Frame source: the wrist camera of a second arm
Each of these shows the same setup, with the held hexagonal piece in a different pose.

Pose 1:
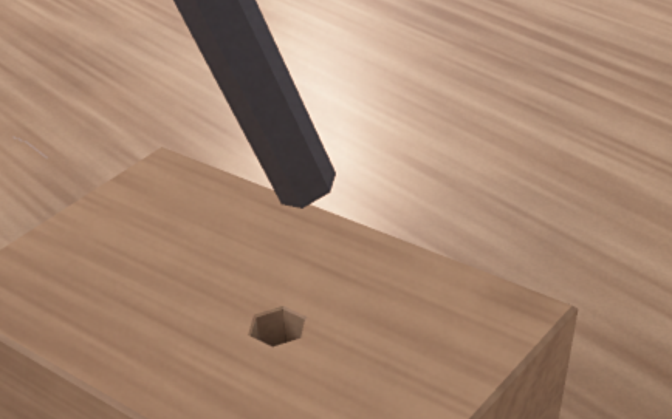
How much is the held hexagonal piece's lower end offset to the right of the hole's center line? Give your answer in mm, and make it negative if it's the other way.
+6.9

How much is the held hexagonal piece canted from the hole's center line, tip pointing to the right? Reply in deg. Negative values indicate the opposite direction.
+19

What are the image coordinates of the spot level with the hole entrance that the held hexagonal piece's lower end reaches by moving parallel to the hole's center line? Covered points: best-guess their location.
(320, 327)

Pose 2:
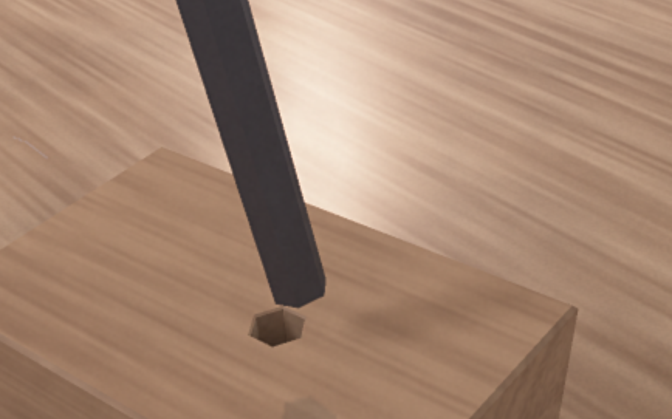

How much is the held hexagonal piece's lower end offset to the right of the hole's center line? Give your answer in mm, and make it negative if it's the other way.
+4.2

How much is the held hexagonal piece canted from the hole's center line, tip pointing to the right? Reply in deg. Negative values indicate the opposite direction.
+9

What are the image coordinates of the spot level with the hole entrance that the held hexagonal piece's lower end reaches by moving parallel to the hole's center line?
(305, 337)

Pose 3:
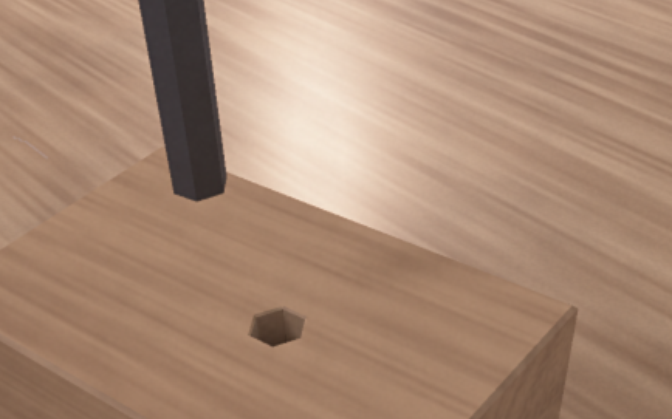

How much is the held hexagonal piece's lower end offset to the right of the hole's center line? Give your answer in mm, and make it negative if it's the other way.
-8.5

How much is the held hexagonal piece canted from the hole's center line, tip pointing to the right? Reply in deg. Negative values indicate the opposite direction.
-1

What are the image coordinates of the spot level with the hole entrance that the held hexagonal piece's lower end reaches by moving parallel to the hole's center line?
(220, 292)

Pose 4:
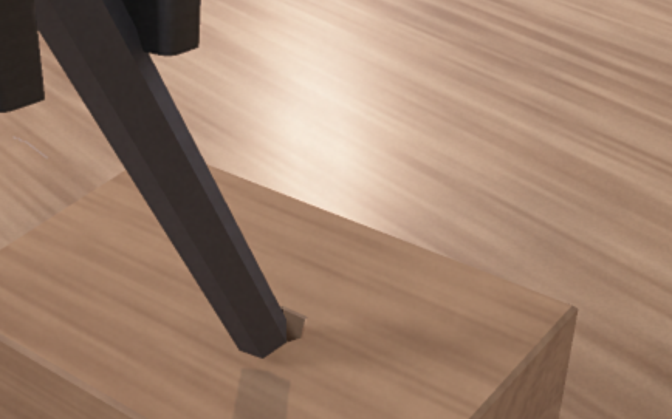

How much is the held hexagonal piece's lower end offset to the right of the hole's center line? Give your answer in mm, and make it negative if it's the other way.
-2.5

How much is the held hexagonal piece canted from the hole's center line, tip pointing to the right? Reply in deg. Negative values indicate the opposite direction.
+13

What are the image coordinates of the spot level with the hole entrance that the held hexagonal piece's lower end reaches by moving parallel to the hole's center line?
(265, 350)
